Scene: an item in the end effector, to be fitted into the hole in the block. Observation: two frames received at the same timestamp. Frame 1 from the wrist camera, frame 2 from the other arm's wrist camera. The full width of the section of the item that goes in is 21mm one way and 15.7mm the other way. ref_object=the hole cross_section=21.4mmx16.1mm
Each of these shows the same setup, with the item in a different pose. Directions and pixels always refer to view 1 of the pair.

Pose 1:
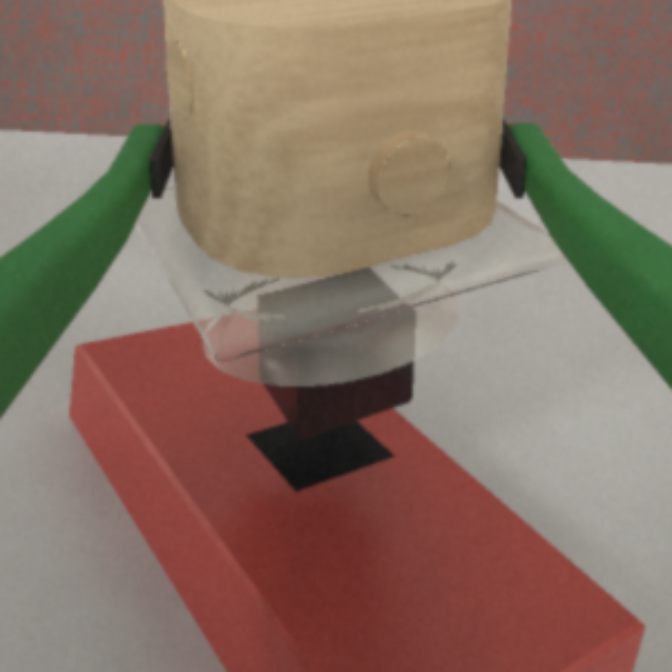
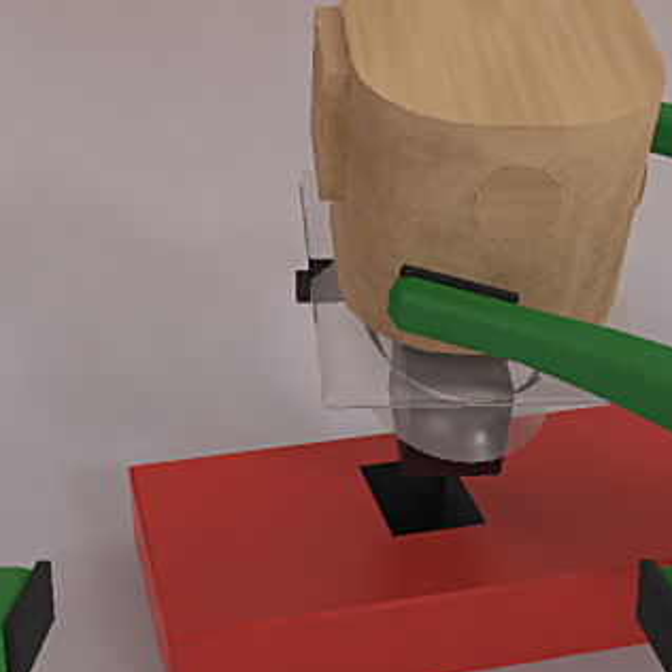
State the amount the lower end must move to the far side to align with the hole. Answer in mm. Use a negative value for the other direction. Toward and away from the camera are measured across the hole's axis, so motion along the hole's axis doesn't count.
2.7
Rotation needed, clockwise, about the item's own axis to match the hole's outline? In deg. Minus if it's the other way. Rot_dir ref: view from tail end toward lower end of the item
-9
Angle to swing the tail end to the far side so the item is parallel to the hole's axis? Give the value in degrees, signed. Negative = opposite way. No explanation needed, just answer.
7
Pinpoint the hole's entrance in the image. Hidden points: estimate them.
(320, 445)
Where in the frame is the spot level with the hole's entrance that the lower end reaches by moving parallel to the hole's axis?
(324, 456)

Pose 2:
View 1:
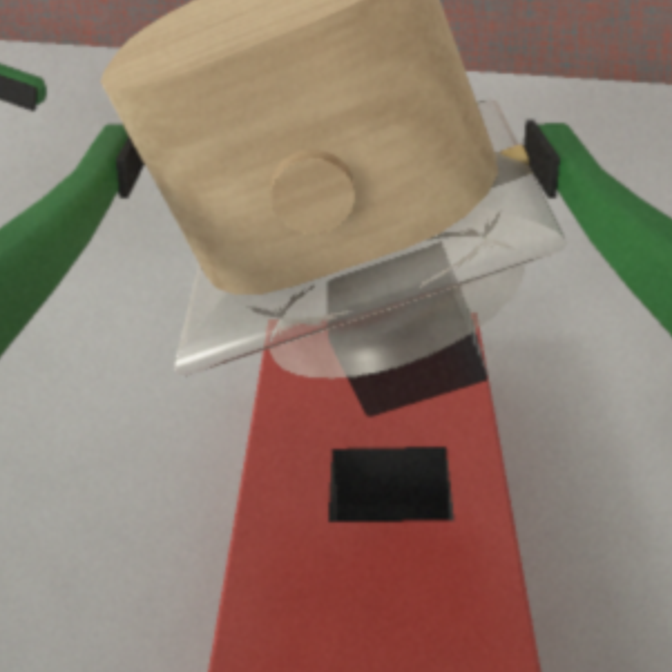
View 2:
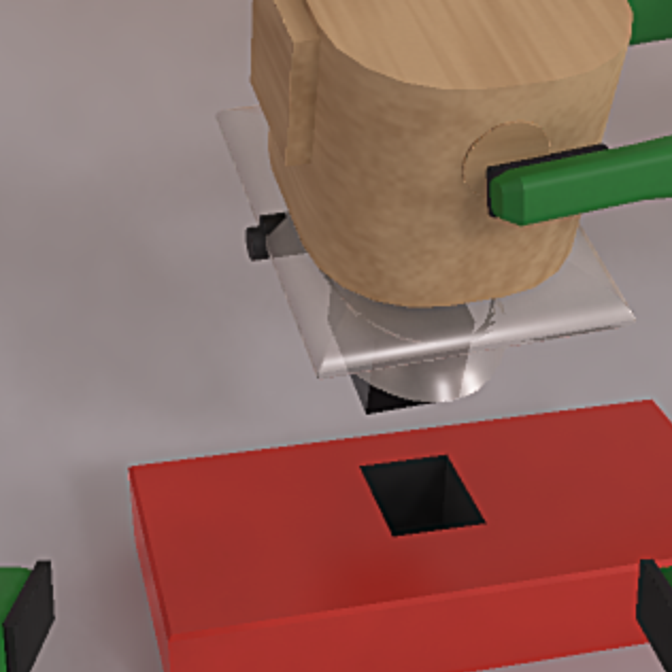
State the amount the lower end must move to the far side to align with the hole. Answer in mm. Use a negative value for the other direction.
-3.9
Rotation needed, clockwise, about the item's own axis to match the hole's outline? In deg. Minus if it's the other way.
3
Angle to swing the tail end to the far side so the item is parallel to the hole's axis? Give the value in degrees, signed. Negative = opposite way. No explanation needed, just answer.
0
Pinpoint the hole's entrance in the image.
(389, 482)
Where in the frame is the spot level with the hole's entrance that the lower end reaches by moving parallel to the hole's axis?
(427, 464)

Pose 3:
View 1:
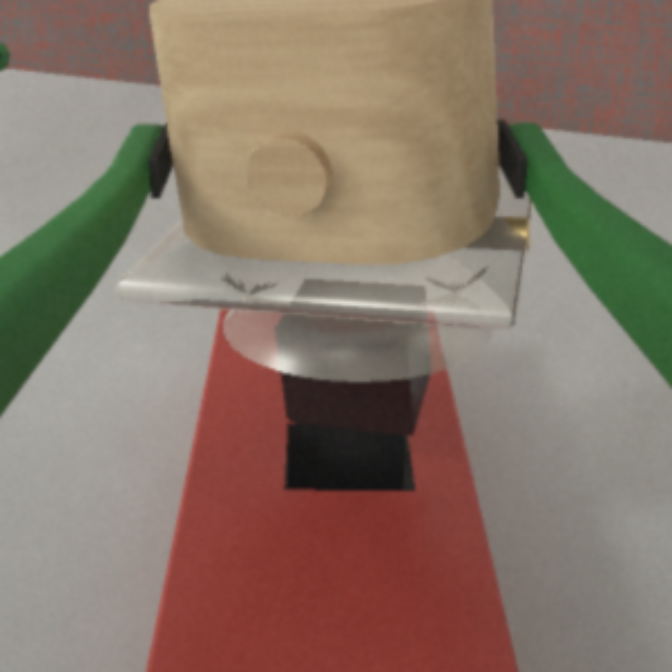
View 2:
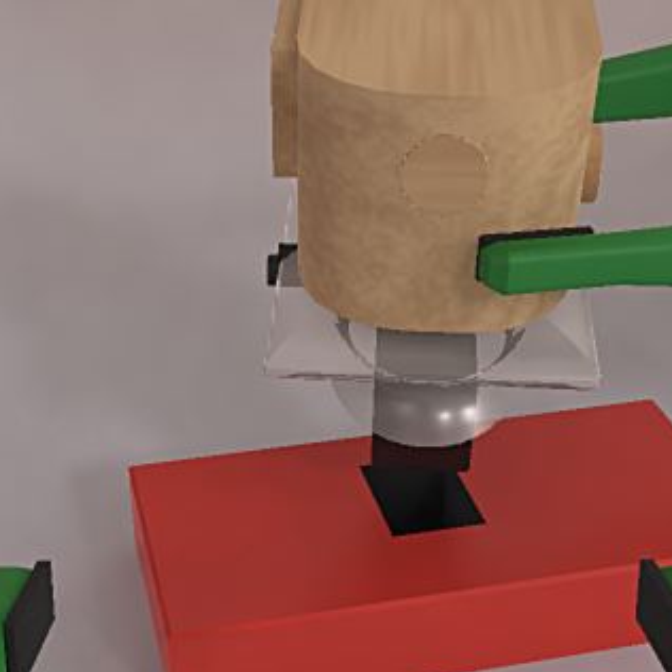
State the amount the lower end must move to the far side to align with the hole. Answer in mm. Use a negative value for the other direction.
-0.2
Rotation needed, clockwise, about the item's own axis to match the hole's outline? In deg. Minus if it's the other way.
-17
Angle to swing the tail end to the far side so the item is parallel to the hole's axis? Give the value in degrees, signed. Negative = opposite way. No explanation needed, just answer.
-1
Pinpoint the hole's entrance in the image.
(348, 455)
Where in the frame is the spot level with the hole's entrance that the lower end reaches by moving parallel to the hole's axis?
(359, 455)

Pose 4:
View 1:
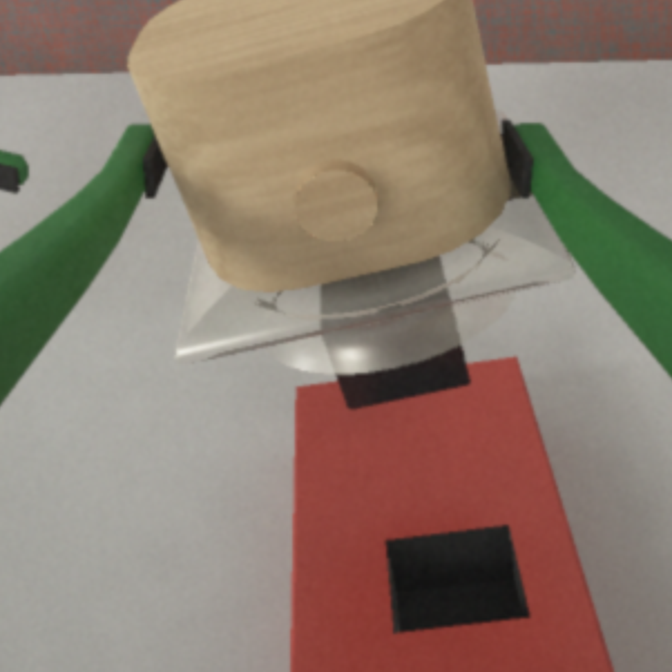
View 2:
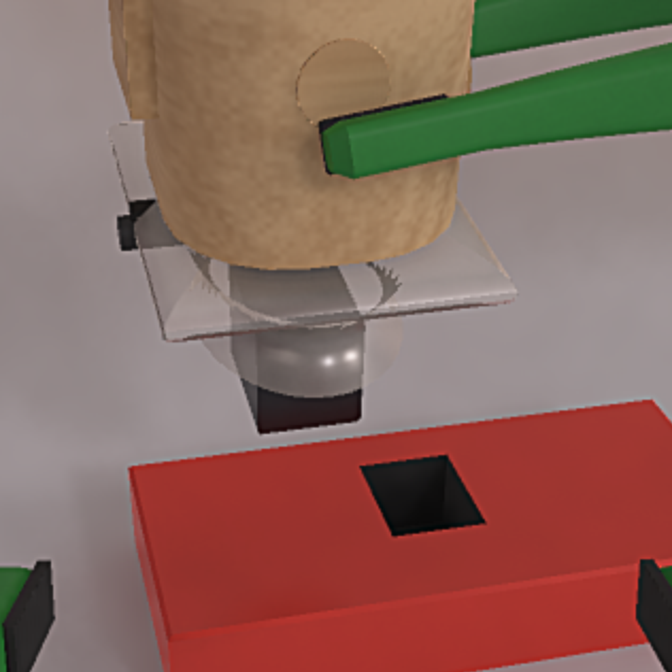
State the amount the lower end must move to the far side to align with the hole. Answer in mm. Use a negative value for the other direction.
-22.4
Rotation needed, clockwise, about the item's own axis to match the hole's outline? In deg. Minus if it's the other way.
0
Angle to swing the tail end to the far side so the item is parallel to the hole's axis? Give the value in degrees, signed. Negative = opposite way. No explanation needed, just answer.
0
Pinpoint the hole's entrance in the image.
(453, 576)
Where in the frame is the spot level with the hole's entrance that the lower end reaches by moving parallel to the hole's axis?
(422, 465)

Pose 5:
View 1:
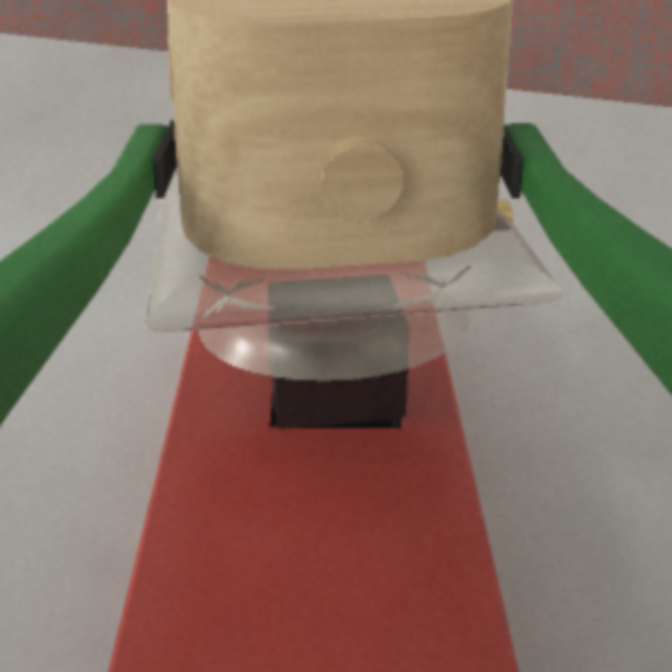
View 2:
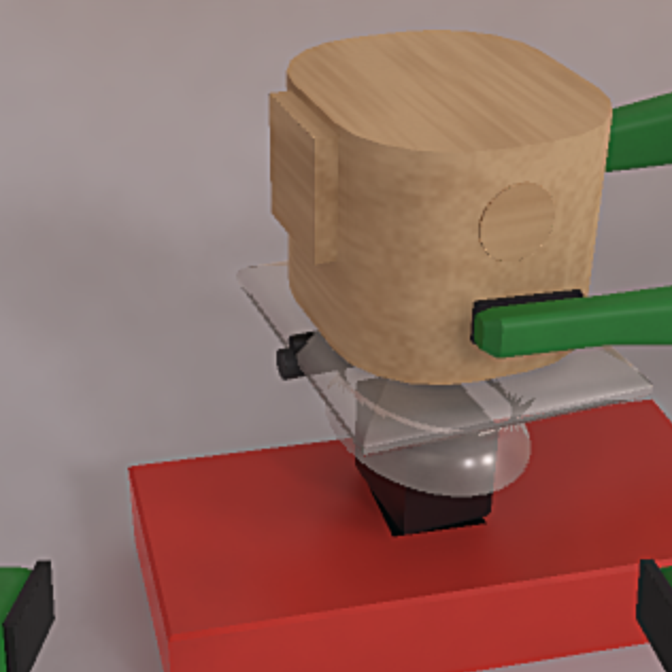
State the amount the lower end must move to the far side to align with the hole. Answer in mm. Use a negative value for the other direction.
0.0
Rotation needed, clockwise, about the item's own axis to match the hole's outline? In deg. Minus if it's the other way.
7
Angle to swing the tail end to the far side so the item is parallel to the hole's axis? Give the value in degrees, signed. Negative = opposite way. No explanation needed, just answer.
0
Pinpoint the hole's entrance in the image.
(334, 395)
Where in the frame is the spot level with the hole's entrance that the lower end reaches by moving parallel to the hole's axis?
(334, 395)
